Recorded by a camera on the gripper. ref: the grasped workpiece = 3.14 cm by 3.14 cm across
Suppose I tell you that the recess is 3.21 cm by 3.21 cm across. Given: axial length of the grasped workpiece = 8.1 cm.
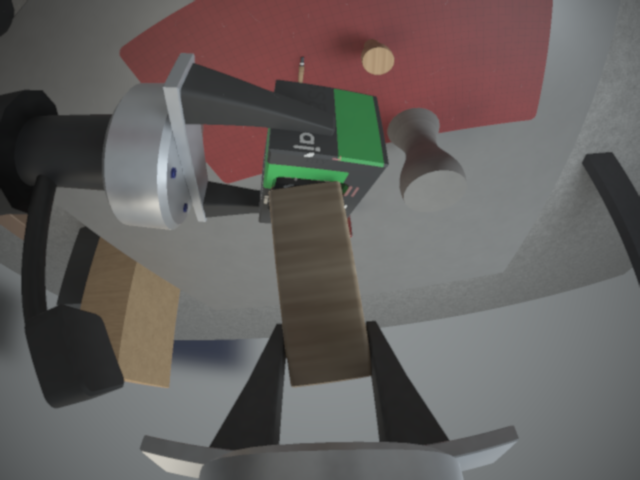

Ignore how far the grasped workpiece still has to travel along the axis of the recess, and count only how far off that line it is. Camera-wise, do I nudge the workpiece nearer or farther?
farther
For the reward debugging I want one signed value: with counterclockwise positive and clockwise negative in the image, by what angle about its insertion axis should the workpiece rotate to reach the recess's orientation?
-15°
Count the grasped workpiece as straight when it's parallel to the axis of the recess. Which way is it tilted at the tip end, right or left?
left
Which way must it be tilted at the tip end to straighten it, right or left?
right
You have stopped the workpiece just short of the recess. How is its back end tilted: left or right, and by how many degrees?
Right, 7°
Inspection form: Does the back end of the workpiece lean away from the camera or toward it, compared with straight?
The back end leans 2° away from the camera.
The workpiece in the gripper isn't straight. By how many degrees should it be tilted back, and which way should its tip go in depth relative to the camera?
2°, tip away from the camera
